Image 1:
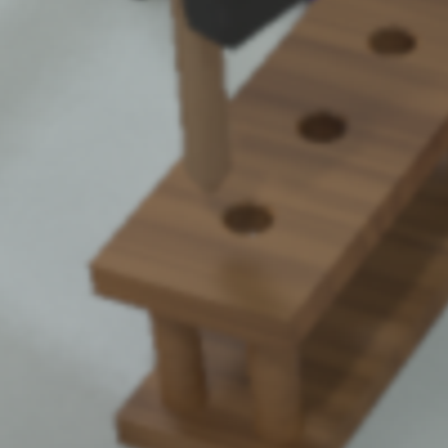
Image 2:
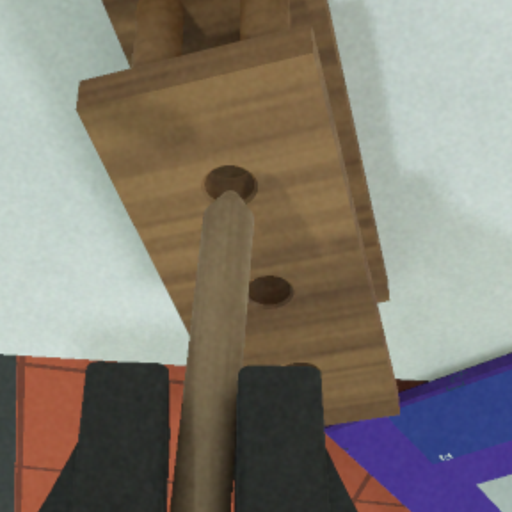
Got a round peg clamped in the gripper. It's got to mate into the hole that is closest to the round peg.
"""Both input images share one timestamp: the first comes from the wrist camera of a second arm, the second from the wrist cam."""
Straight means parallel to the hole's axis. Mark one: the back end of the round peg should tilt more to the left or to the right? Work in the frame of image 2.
right
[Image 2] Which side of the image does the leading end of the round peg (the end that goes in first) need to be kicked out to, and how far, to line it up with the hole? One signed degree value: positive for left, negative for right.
4°
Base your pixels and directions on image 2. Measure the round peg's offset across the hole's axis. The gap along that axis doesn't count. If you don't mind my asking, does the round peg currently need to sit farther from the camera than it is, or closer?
farther
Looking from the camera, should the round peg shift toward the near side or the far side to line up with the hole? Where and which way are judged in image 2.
Far side
